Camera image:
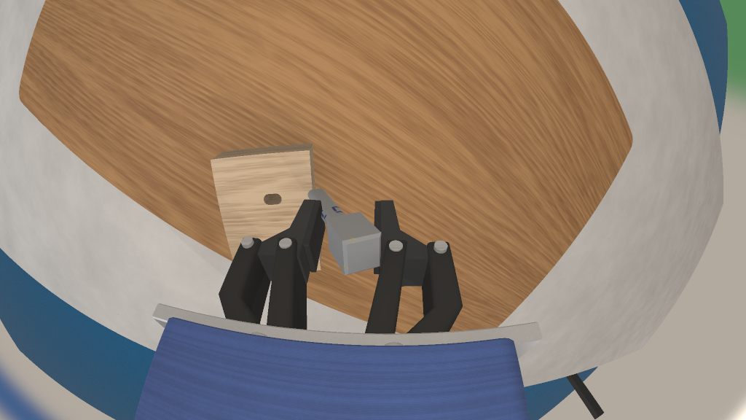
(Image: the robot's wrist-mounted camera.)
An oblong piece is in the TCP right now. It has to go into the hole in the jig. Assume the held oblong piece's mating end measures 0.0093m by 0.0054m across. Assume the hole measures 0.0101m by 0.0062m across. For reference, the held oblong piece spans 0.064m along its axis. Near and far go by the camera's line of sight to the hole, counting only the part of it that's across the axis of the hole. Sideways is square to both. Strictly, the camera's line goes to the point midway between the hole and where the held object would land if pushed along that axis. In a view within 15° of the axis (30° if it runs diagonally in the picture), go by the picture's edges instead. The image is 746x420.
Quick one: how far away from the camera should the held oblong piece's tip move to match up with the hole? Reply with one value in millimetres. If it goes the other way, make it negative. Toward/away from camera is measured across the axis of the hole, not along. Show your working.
Tip at [316, 193], hole at [272, 199]
Gap along the axis ≈ 1.4 mm
Pushed straight in, it lands at [316, 192]
Its miss has a component of 20.6 px towards the camera
Scale that way ≈ 1.76 px/mm
Offset = 20.6 / 1.76 = 11.7 mm
Answer: 11.7
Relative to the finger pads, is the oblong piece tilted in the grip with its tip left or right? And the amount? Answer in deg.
26° left
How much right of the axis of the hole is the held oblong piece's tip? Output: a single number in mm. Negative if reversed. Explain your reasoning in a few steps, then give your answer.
Tip at [316, 193], hole at [272, 199]
Gap along the axis ≈ 1.4 mm
Pushed straight in, it lands at [316, 192]
Its miss has a component of 39.4 px right
Scale that way ≈ 1.87 px/mm
Offset = 39.4 / 1.87 = 21.1 mm
Answer: 21.1
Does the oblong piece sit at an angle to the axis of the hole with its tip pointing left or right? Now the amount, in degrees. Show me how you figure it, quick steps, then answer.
Tip at [316, 193]
50 mm back along its center line: [348, 236]
If it were straight, that would be at [310, 242]
The difference has a component of 34.1 px right
At about 2.76 px/mm, that's 34.1 / 2.76 = 12.4 mm
Its tail end leans asin(12.4 / 50) = 14° that way, so its tip points left
Answer: 14° left
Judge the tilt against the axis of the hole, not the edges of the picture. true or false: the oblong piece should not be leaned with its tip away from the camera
true
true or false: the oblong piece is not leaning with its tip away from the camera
false
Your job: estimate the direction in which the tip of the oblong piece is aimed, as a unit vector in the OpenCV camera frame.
[-0.41, -0.36, 0.84]
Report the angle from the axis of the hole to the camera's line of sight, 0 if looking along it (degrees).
24
